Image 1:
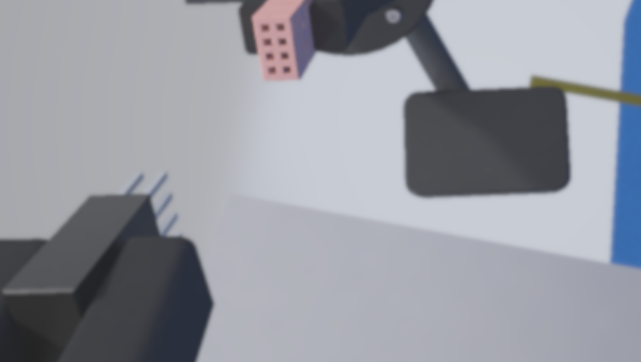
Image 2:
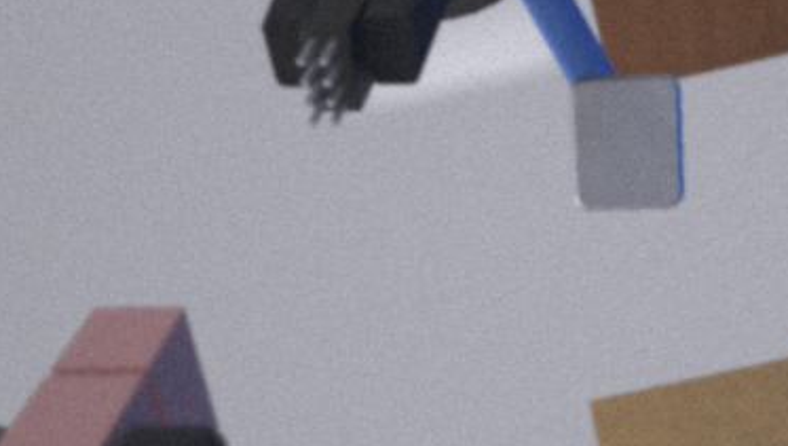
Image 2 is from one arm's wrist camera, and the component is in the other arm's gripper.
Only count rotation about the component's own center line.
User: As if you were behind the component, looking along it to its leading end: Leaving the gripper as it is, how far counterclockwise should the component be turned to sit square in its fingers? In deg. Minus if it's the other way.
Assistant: -1
